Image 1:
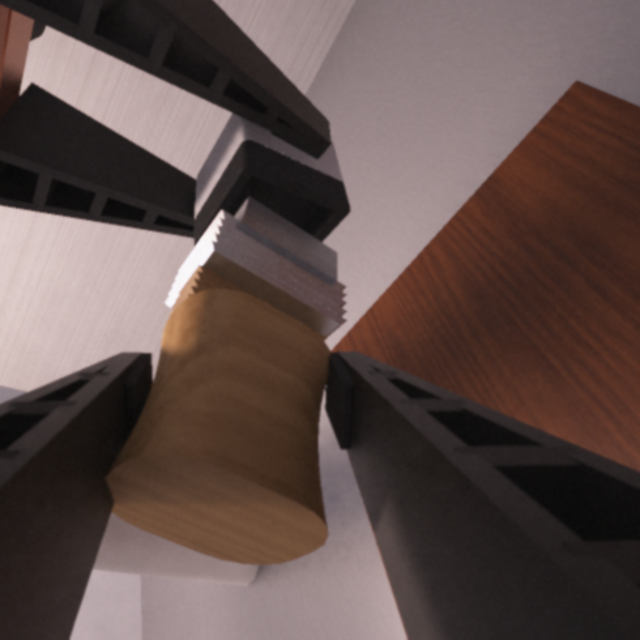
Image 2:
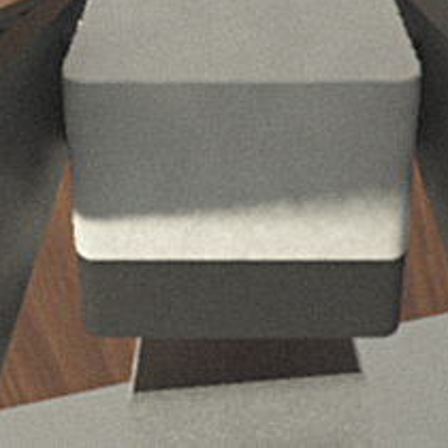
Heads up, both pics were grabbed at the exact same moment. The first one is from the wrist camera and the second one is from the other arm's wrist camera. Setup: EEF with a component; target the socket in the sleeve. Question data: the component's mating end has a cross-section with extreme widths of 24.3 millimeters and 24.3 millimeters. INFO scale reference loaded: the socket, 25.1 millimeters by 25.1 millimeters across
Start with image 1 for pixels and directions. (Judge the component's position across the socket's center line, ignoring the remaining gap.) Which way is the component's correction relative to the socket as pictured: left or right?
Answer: Right
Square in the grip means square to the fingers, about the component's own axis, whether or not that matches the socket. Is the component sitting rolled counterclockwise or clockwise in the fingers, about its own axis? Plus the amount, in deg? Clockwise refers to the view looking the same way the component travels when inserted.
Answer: clockwise, 31°
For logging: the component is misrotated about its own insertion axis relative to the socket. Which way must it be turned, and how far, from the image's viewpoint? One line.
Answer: counterclockwise 2 degrees
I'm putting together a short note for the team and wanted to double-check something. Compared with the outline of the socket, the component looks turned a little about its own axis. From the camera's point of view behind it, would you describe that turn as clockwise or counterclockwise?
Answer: Clockwise
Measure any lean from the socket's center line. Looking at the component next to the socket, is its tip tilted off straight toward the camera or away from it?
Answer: Its tip is tilted off away from the camera.
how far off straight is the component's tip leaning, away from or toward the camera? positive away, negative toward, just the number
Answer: +12°
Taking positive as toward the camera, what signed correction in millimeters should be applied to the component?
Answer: -1.5 mm
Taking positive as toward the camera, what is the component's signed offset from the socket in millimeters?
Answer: +1.5 mm
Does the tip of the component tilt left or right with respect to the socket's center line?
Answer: right
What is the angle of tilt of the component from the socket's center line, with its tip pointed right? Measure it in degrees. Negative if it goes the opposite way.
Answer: 10
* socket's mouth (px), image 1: [270, 228]
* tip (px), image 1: [265, 256]
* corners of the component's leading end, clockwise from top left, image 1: [250, 197], [333, 250], [278, 306], [202, 262]
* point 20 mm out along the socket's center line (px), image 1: [276, 289]
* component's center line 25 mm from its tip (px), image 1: [250, 330]
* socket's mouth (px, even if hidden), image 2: [241, 219]
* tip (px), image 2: [243, 310]
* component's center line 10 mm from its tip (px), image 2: [248, 393]
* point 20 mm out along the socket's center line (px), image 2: [241, 352]
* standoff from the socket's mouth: 10.9 mm
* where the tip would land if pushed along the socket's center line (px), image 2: [243, 234]
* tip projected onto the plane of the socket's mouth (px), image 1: [263, 225]
